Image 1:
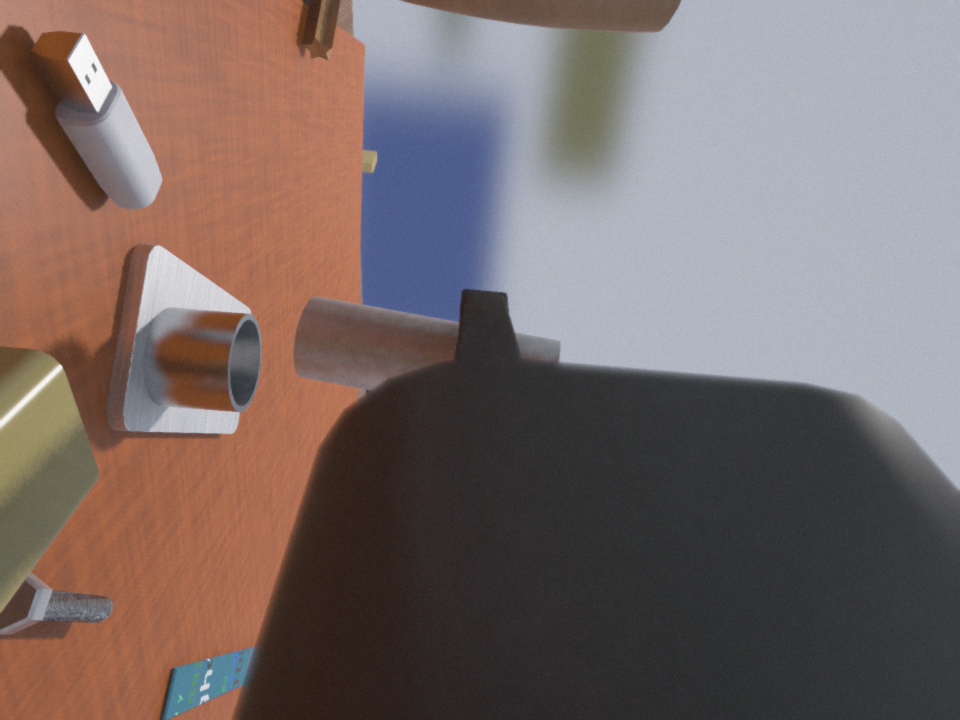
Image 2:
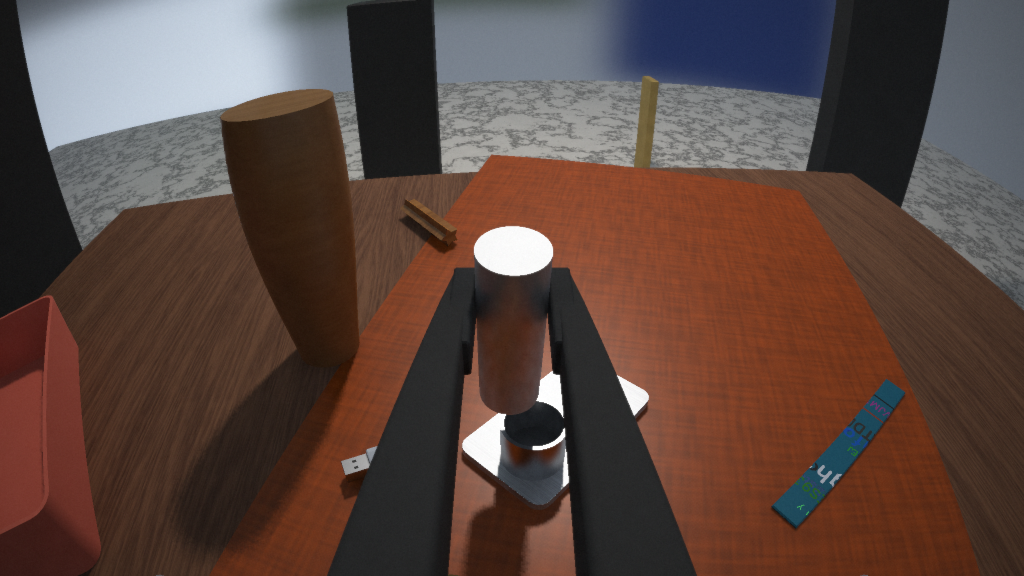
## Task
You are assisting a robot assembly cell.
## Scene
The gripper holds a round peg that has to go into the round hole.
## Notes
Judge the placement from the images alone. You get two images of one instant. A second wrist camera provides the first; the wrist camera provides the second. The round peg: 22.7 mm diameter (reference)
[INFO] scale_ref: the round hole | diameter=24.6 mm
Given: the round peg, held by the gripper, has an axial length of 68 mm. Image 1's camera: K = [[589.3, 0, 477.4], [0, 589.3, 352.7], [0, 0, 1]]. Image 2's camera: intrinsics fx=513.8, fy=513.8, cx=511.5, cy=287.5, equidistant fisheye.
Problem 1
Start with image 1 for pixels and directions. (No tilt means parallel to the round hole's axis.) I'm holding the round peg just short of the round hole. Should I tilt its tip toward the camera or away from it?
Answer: Toward the camera.

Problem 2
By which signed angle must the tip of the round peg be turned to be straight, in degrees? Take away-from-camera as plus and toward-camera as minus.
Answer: -6°

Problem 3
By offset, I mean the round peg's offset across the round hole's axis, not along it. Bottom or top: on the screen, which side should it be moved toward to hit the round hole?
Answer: bottom

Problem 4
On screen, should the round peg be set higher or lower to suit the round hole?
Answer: lower

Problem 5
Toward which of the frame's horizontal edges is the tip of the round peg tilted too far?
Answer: Toward the top edge

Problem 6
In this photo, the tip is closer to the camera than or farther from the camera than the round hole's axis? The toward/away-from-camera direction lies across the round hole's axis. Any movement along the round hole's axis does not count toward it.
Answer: closer

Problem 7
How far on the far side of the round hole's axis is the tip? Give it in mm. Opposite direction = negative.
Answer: -5

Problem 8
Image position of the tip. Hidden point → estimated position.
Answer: [309, 336]

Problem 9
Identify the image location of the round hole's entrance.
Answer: [246, 362]

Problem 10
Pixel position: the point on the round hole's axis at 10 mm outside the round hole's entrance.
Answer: [282, 365]

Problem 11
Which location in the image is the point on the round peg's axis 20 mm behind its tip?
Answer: [380, 350]

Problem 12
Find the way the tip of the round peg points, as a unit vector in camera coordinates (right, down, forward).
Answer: [-0.98, -0.18, 0.05]

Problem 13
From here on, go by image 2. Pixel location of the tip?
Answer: [509, 390]

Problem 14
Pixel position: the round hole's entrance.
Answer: [534, 422]

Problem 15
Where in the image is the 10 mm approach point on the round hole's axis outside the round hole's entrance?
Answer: [534, 406]

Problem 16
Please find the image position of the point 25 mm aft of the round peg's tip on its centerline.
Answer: [510, 347]

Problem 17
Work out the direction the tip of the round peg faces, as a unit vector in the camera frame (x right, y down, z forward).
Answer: [-0.02, 0.74, 0.68]

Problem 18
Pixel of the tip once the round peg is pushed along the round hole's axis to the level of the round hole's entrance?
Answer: [509, 421]

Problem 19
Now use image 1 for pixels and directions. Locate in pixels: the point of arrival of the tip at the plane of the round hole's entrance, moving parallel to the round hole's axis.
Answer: [243, 331]
